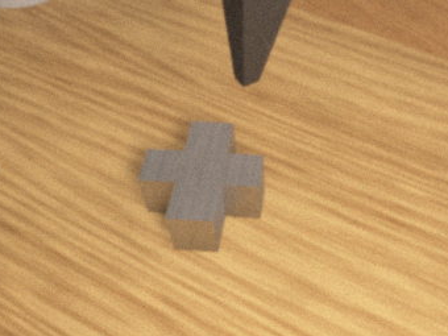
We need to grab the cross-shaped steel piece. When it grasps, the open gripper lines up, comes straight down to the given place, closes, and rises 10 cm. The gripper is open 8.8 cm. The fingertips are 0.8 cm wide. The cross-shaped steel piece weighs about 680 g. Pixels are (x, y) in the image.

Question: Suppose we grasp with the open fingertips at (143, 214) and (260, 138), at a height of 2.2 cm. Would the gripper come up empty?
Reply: No
